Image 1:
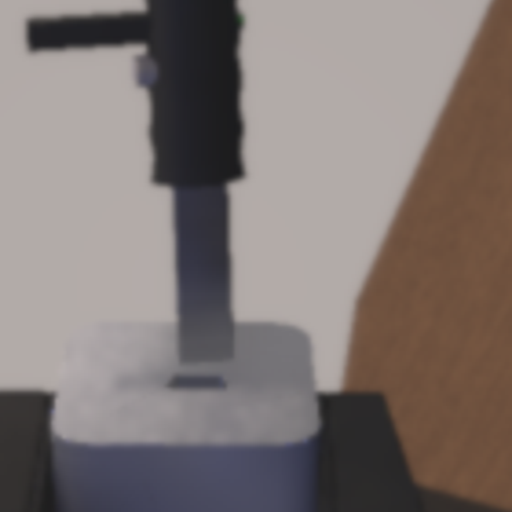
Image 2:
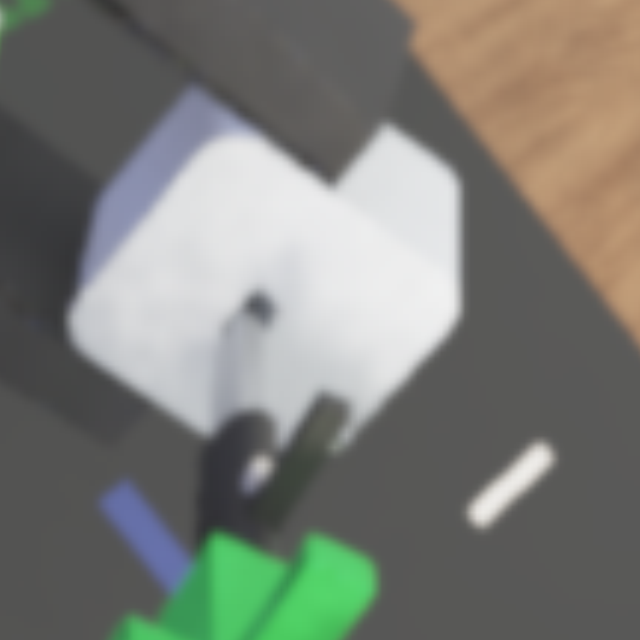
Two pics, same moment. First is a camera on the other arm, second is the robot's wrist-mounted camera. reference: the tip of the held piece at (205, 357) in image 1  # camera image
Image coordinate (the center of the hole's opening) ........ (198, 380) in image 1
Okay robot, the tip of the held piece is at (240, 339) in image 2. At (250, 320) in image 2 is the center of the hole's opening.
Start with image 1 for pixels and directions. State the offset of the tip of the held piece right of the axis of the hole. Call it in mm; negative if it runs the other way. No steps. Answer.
0.5
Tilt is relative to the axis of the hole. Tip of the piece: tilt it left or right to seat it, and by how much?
Left by 2°
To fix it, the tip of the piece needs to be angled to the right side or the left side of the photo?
It needs to be angled to the left side.
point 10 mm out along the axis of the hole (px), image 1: (198, 262)
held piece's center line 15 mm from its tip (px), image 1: (198, 170)
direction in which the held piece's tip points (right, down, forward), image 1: [0.04, 0.93, 0.37]
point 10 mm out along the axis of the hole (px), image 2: (241, 395)
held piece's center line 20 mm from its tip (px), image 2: (237, 501)
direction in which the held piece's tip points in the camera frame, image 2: [0.01, -0.54, 0.84]
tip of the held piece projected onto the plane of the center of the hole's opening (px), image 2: (242, 323)
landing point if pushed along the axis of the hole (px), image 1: (205, 382)
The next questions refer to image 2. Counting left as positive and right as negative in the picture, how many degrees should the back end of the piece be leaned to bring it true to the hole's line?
3°
